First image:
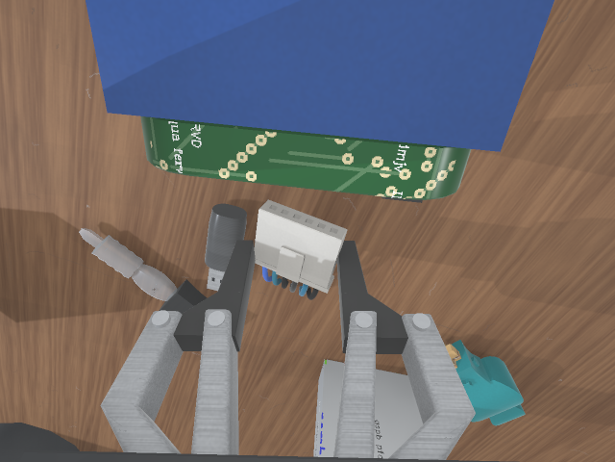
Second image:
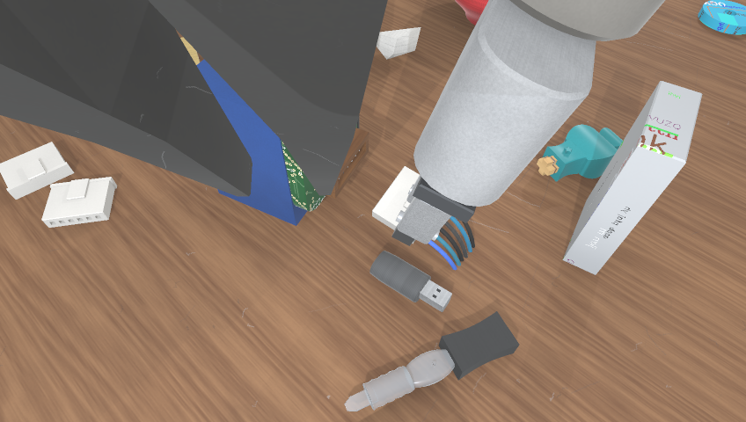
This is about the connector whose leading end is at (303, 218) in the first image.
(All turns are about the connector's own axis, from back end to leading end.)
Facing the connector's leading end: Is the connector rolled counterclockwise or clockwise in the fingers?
clockwise
